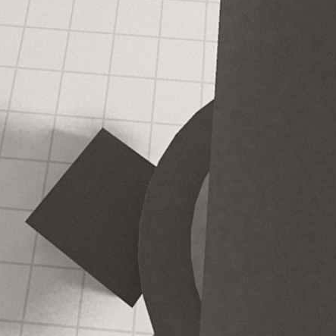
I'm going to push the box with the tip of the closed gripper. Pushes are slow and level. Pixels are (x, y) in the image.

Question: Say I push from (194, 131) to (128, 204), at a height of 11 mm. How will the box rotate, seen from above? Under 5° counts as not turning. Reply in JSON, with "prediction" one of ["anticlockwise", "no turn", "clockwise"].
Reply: {"prediction": "no turn"}
